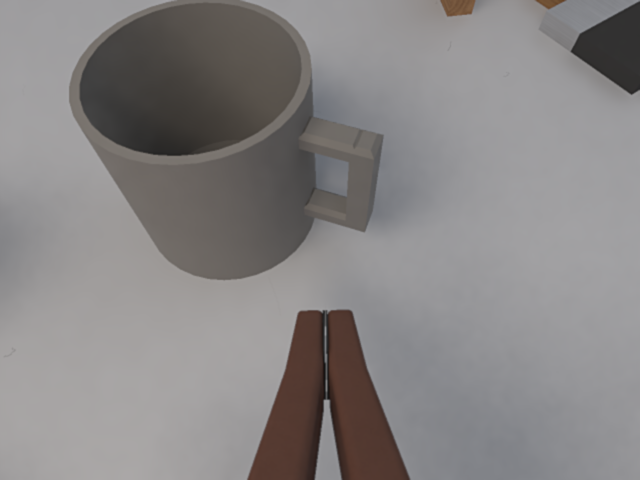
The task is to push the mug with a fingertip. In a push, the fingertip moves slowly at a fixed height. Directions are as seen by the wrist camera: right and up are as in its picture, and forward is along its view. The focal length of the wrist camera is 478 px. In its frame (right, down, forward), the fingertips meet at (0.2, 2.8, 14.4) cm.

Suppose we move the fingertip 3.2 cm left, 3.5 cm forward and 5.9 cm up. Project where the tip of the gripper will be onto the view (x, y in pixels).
(238, 157)

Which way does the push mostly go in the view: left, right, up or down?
up

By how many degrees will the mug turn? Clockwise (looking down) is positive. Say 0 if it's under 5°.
0

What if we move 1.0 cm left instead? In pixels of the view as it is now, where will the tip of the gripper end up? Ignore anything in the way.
(292, 333)

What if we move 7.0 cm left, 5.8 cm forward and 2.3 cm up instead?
(158, 252)

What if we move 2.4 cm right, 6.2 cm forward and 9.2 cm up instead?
(380, 91)
